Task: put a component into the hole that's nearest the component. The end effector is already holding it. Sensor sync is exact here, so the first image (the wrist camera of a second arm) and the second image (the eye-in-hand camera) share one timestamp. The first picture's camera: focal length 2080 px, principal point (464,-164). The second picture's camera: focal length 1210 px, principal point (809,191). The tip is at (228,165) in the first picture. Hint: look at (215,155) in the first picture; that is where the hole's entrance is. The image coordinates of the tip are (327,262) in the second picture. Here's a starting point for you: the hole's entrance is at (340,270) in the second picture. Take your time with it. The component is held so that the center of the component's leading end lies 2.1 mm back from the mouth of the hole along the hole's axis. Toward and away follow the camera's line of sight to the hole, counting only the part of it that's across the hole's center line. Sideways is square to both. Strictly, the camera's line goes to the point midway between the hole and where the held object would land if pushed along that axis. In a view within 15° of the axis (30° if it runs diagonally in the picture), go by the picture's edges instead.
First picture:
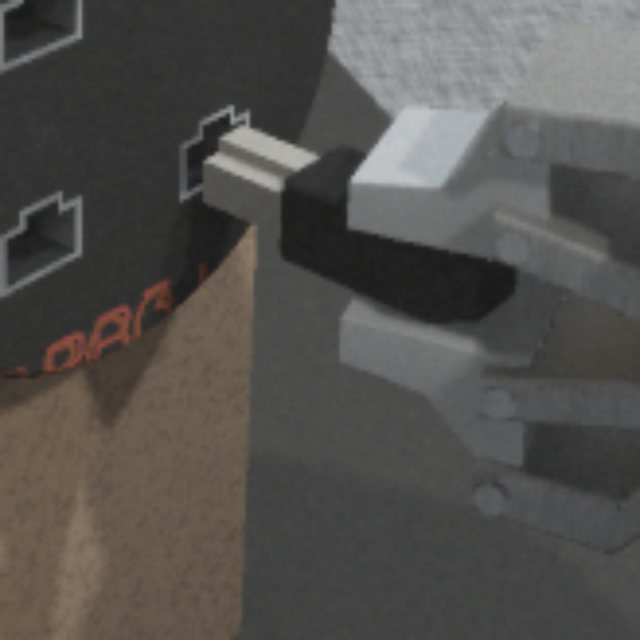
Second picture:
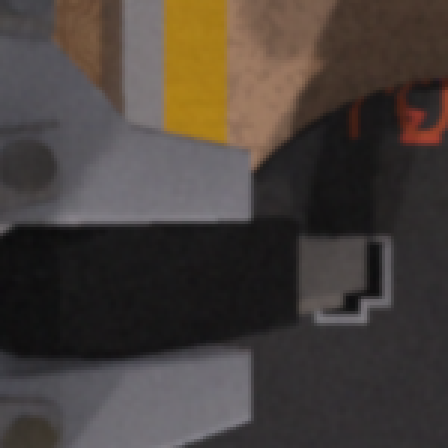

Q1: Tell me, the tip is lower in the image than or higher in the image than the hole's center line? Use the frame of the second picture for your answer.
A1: Higher

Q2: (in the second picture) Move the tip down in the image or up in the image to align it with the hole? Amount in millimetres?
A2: 1.2 mm down

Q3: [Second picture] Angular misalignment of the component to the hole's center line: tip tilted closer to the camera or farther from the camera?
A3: Closer

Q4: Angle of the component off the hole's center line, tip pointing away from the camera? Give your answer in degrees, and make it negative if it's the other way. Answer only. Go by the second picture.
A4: -2

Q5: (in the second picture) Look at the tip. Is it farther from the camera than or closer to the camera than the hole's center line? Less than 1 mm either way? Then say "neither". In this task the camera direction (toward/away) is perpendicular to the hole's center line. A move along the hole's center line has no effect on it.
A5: neither

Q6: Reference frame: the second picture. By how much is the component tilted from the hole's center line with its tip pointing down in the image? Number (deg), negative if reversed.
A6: 0
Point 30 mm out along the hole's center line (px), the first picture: (377,231)
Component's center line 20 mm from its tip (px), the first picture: (339,212)
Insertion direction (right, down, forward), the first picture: [-0.80, -0.26, 0.54]
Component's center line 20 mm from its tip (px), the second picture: (218,274)
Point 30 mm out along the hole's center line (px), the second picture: (180,288)
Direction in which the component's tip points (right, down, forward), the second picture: [0.22, -0.01, 0.97]
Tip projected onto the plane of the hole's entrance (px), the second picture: (336,261)
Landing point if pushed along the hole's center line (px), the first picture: (217,160)

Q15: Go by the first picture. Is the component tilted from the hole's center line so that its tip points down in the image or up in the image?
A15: Down

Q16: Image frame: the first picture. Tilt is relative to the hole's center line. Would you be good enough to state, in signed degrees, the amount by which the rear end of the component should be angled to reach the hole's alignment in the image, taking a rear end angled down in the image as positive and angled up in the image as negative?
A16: +2°
